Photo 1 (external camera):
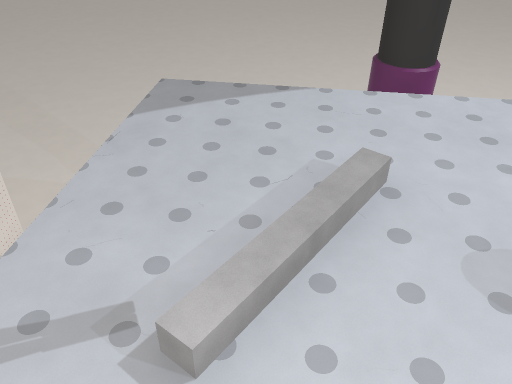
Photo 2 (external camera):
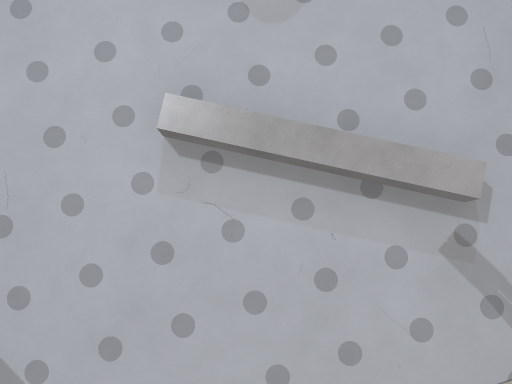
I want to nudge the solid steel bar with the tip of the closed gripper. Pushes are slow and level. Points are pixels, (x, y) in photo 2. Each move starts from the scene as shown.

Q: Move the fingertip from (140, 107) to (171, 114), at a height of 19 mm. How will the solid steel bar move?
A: It slides along with almost no turn.

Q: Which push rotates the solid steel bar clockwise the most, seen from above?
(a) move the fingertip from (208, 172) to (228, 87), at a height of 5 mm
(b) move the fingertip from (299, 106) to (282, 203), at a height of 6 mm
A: (a)

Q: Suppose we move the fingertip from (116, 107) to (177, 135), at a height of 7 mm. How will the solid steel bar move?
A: It slides along with almost no turn.
